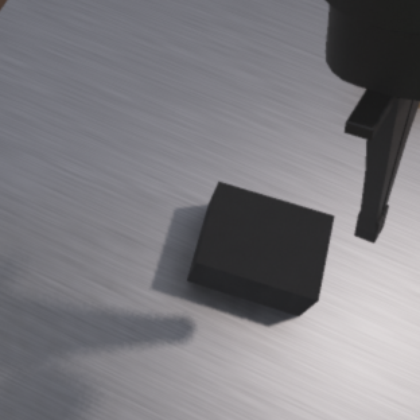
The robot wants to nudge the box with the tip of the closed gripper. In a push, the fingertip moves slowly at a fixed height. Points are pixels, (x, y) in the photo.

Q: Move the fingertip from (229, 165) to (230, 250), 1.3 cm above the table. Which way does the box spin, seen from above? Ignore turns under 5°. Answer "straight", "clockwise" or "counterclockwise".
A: counterclockwise

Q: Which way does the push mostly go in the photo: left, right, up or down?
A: down
